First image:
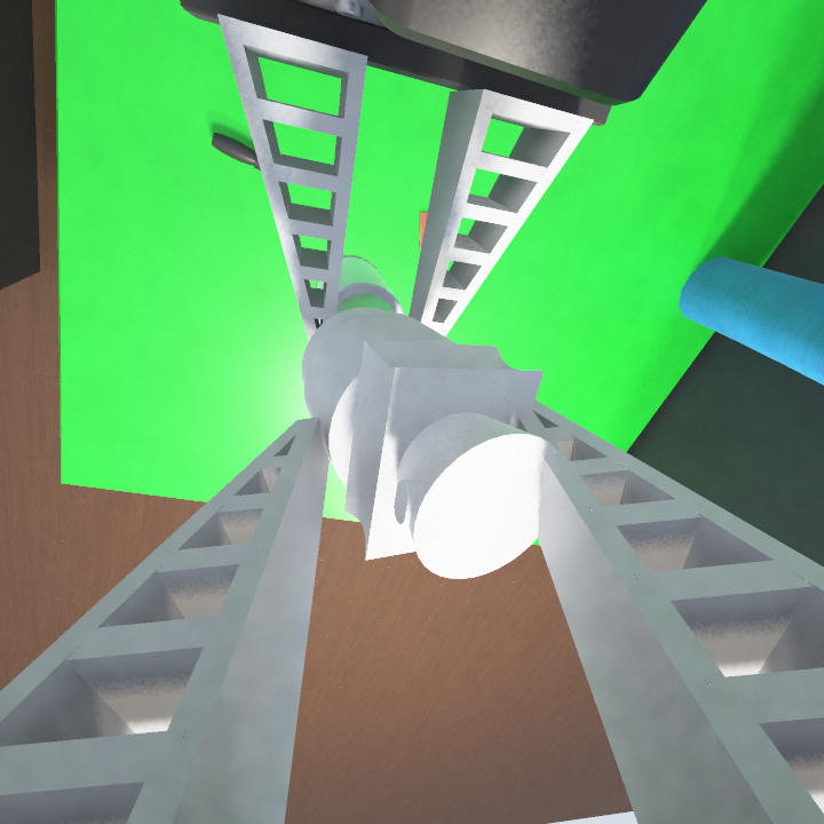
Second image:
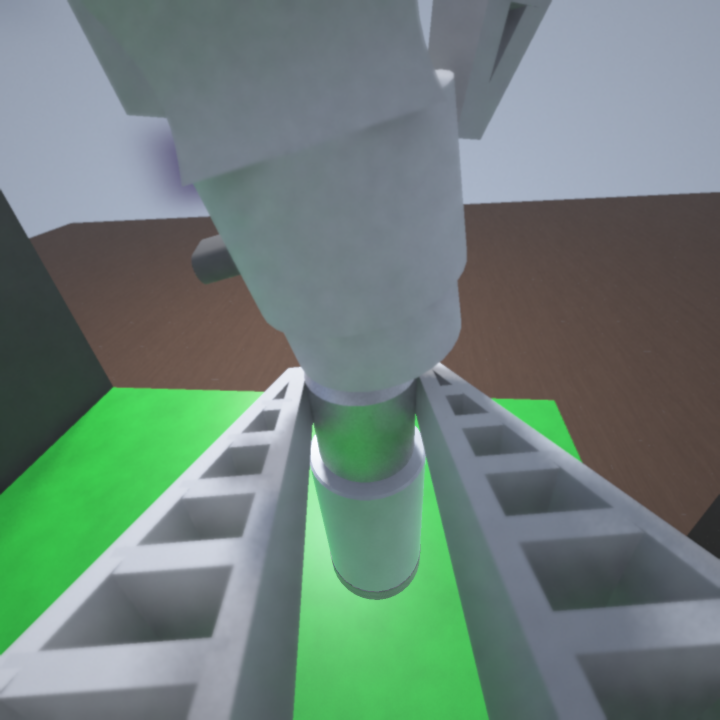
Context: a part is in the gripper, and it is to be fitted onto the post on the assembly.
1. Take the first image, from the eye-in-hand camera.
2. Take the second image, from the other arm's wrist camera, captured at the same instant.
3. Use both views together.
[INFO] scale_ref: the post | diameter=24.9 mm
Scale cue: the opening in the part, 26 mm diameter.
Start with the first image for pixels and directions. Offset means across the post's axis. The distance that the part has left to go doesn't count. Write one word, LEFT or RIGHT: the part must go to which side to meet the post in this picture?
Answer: RIGHT
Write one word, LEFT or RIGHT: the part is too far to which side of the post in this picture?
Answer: LEFT
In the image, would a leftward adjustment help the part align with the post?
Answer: No
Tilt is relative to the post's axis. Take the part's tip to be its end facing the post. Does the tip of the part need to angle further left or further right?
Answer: Further right
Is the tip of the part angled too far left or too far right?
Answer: Too far left
